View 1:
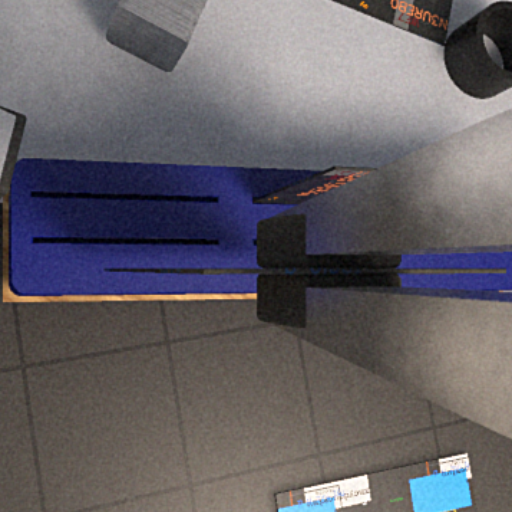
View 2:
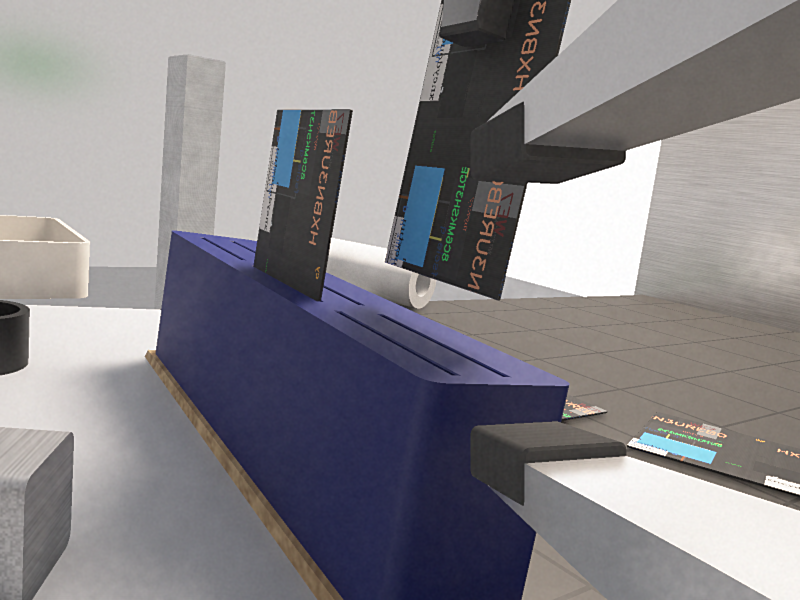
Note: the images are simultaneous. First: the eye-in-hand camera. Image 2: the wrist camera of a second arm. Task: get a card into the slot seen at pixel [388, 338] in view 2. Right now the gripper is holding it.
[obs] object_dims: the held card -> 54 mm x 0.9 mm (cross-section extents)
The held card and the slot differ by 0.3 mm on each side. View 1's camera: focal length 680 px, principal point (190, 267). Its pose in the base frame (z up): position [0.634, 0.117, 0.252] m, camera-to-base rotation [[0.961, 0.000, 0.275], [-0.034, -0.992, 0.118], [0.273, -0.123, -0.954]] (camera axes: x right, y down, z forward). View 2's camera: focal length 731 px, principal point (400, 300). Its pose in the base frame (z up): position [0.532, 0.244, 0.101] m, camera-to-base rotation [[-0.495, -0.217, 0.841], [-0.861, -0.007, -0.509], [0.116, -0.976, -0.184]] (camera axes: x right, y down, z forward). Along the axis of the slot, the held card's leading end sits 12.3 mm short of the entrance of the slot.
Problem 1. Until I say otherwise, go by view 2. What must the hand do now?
Tilt the card's back end 2° left and 2° toward the camera, pivoting on its tip. Shift the card 8.6 mm left and 26.7 mm toward the camera. Then slide it straight in.
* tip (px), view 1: (200, 269)
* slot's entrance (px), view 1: (128, 196)
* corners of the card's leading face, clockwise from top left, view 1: (109, 267), (284, 267), (284, 270), (109, 271)
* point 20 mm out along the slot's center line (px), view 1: (142, 185)
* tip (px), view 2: (435, 279)
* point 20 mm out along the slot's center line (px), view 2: (404, 252)
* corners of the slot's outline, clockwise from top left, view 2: (336, 311), (341, 311), (456, 374), (450, 373)
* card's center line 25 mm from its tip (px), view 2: (456, 184)
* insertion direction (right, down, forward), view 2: [-0.18, 0.97, 0.15]
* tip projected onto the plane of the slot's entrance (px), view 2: (426, 325)
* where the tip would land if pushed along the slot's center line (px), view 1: (188, 271)
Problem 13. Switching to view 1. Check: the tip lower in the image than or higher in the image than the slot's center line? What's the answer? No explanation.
lower
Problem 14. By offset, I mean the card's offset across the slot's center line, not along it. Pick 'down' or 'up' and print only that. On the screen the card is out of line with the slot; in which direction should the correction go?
up
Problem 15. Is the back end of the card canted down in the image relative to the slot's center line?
yes
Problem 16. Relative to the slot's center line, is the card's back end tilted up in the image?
no
